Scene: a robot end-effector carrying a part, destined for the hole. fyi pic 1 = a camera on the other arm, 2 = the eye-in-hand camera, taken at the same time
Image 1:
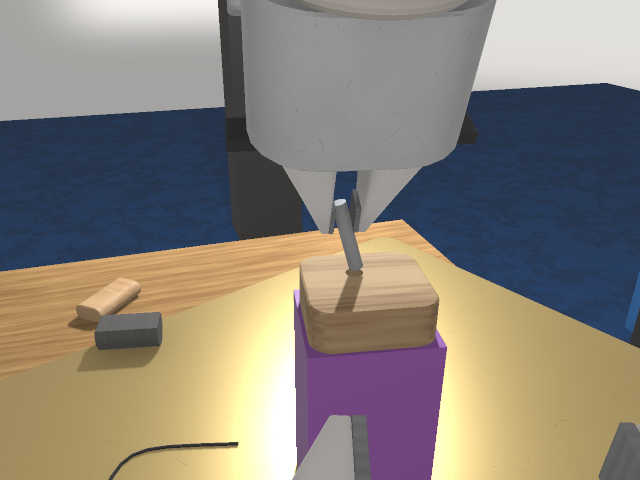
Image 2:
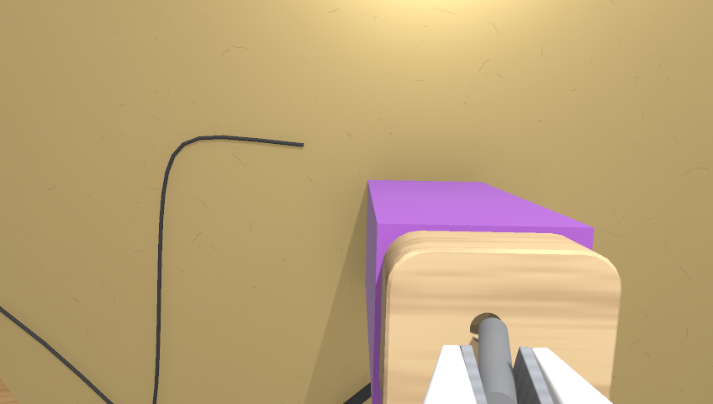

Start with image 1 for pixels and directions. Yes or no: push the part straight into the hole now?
No. Swing the part's back end 15° right and 3° to the far side, pivoting on its tip. Shift the part 1 mm left and 1 mm to the near side. Then slide it straight in.
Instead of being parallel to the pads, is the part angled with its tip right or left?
Right
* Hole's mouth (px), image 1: (354, 272)
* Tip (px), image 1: (355, 266)
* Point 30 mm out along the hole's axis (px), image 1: (356, 215)
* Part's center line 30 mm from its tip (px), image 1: (341, 212)
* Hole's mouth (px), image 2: (486, 328)
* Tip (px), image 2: (493, 331)
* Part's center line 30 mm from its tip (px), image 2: (496, 394)
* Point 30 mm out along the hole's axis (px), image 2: (529, 394)
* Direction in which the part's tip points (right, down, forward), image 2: [0.26, -0.13, 0.96]
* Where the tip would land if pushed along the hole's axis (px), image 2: (490, 326)
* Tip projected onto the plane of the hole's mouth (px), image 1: (355, 271)
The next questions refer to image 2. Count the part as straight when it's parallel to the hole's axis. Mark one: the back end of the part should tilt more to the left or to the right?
right
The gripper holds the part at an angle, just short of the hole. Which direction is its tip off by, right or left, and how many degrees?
Right, 15 degrees
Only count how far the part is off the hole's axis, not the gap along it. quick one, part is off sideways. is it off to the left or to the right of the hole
to the right
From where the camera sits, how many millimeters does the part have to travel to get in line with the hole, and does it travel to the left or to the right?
1 mm, to the left
